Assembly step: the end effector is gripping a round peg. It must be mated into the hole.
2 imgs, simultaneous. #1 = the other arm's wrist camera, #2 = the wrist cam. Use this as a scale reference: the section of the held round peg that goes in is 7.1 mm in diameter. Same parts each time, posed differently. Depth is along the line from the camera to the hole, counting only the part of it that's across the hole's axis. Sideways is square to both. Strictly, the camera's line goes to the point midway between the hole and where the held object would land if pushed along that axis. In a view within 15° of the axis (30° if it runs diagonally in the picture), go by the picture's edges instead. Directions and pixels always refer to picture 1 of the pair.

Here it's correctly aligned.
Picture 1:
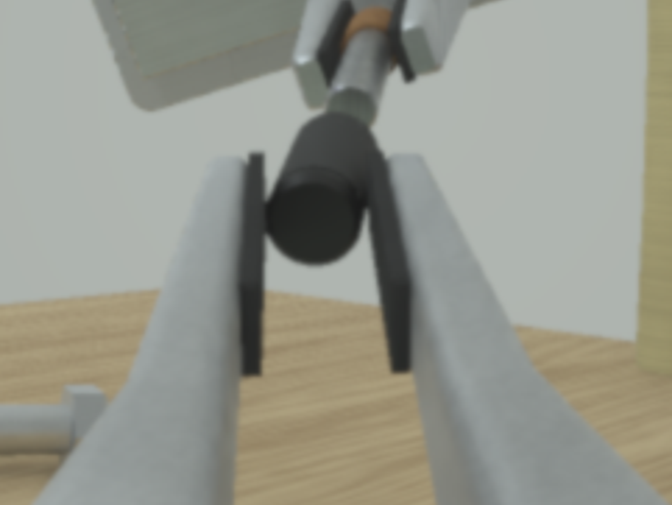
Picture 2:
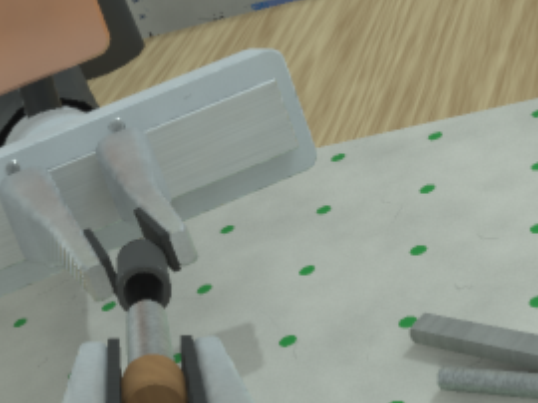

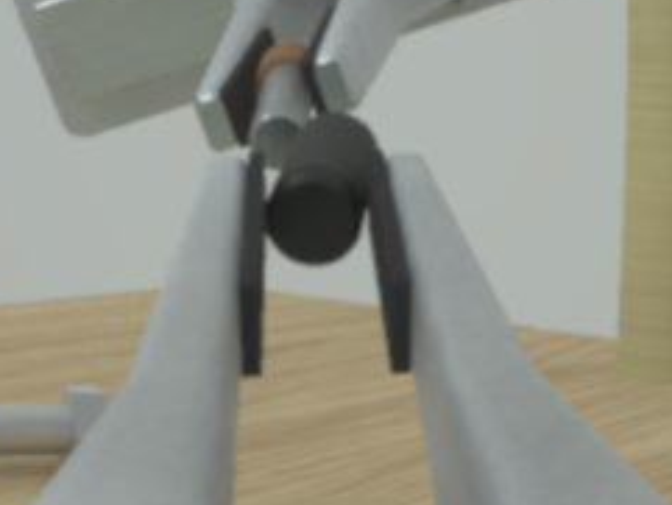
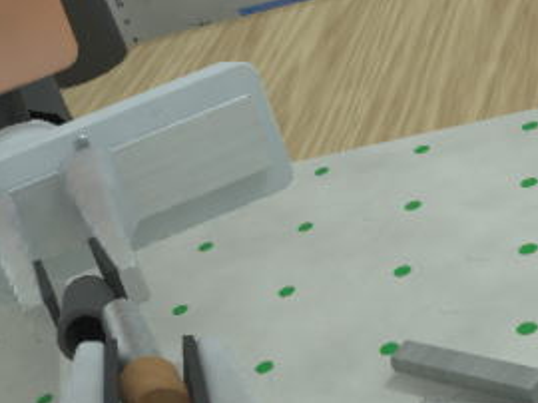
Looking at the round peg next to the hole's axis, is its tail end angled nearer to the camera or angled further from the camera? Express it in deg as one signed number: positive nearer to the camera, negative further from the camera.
-5
